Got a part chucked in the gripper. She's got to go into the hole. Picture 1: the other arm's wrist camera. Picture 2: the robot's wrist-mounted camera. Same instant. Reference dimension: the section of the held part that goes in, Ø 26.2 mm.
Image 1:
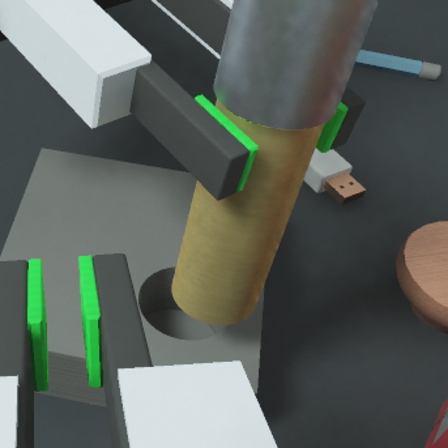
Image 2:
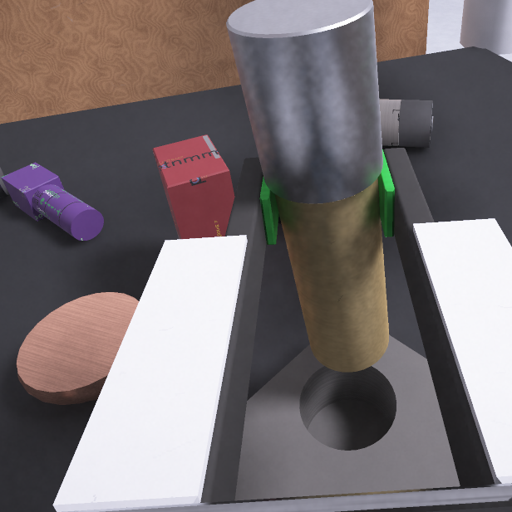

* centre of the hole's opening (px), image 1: (185, 302)
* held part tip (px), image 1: (214, 293)
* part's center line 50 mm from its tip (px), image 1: (255, 157)
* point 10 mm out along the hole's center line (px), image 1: (190, 282)
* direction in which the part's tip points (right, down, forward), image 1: [-0.06, 0.68, 0.73]
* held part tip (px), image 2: (349, 336)
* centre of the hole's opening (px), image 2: (347, 401)
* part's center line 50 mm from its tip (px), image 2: (331, 221)
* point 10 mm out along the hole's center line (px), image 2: (346, 383)
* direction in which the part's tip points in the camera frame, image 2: [0.12, 0.79, 0.60]
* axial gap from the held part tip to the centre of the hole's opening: 17.9 mm
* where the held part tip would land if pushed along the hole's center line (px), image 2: (350, 369)
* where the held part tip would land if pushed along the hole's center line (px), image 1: (203, 328)
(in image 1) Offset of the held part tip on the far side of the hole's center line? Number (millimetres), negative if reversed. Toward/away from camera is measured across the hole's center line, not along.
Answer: -9.1
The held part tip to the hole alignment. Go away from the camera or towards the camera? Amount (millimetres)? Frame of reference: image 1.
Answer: away, 9.1 mm
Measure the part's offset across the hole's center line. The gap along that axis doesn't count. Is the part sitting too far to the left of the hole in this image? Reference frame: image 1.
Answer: No
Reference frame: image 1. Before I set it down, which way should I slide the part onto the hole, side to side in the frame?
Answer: Left
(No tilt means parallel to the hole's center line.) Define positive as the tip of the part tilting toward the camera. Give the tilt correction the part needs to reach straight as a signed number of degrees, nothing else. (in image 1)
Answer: -5
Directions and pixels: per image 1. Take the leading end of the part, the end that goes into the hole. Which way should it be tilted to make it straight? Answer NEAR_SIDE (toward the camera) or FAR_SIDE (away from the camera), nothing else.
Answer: FAR_SIDE
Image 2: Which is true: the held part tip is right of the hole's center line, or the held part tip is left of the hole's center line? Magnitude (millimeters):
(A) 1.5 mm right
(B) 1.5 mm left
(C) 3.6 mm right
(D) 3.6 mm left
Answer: A
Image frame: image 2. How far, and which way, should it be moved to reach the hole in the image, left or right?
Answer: 1.5 mm left
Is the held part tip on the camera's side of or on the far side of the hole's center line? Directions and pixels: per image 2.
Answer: far side
